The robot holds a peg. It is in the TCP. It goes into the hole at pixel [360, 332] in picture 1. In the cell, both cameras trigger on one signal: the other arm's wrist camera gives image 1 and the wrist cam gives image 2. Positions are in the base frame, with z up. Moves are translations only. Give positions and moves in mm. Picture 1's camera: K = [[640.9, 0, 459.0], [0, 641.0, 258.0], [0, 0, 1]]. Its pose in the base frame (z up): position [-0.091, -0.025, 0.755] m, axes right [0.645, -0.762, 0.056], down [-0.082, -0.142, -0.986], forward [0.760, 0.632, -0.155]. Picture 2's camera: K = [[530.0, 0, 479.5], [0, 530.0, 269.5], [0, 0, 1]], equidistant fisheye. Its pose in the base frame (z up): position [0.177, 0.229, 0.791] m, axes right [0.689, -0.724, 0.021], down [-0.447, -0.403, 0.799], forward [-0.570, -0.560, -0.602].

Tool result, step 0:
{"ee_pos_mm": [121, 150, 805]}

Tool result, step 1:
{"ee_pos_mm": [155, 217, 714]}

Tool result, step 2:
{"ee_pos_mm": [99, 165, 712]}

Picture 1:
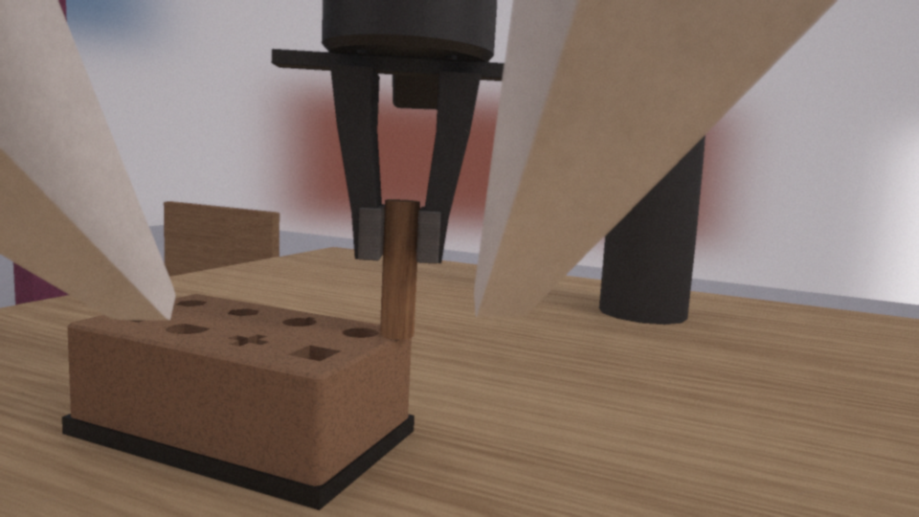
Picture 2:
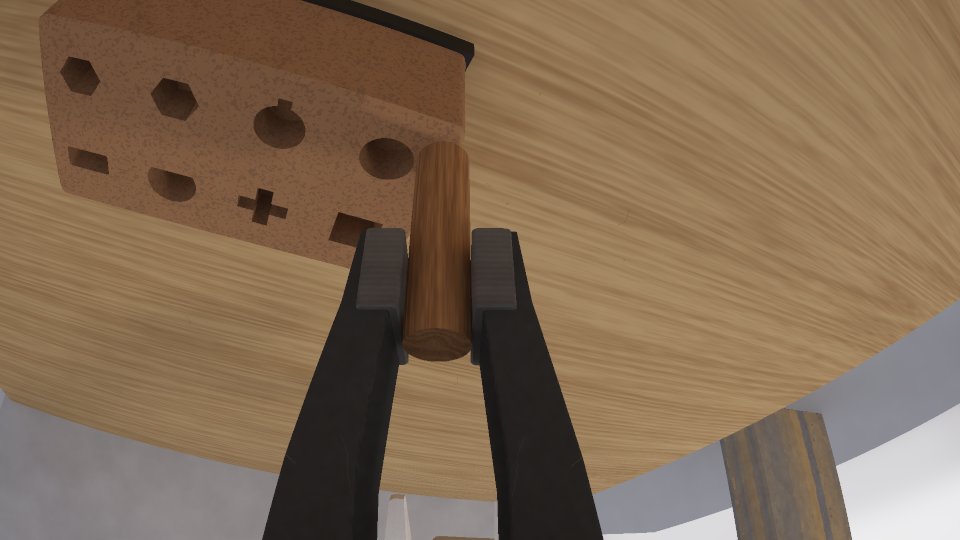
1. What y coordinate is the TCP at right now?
165 mm
